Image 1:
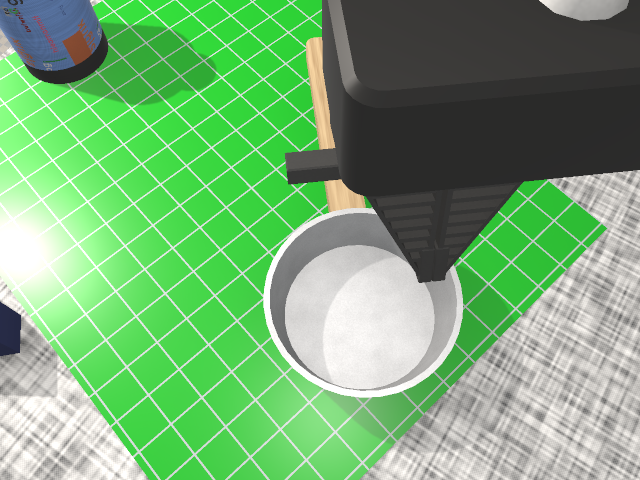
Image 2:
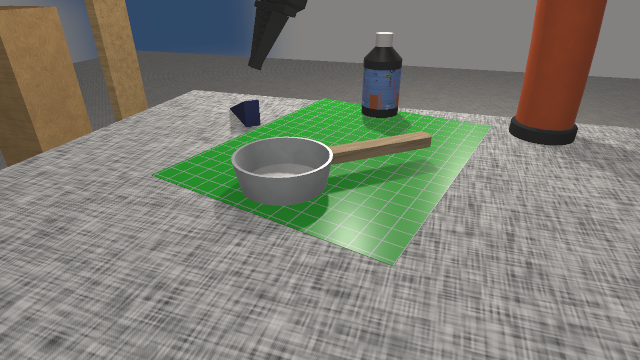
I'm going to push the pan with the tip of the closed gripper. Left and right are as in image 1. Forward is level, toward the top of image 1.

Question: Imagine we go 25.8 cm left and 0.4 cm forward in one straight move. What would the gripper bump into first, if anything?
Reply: Nothing
